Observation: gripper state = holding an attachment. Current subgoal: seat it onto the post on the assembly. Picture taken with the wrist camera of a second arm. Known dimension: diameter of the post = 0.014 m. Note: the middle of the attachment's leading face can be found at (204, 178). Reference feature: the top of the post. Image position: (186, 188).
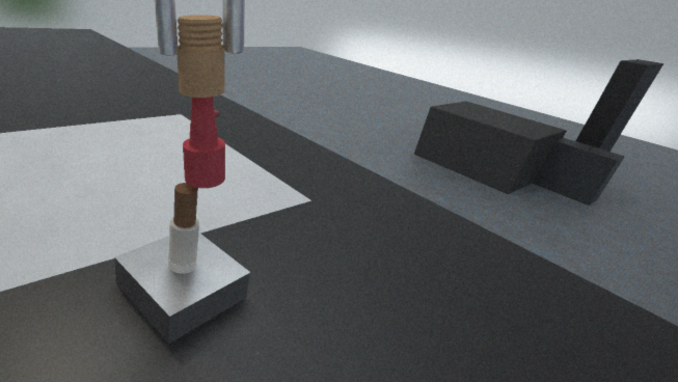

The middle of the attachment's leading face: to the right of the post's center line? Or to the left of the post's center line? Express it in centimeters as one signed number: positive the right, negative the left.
1.08

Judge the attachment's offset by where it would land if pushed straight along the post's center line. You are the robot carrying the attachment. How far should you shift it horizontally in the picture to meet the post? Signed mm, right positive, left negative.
-10.8 mm

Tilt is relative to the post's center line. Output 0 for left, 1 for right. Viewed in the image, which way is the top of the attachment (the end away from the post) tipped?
0
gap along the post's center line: 0.40 cm

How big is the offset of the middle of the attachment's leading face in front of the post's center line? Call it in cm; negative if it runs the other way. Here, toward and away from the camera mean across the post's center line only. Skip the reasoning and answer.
-0.62
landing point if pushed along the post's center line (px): (204, 184)
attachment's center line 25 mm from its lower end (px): (203, 140)
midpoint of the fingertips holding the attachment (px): (201, 51)
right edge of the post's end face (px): (198, 188)
